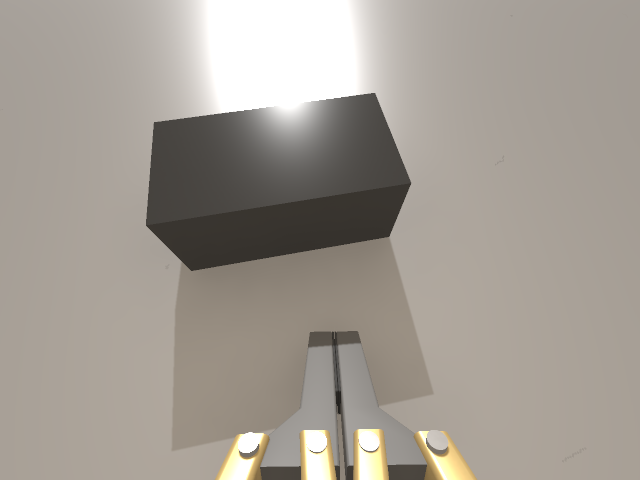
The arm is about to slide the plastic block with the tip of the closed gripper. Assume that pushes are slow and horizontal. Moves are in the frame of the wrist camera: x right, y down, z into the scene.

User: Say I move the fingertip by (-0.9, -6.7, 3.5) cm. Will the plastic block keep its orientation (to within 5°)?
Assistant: No

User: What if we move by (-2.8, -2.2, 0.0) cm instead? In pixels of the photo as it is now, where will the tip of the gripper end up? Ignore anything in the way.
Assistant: (254, 279)

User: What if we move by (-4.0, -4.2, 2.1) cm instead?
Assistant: (234, 224)
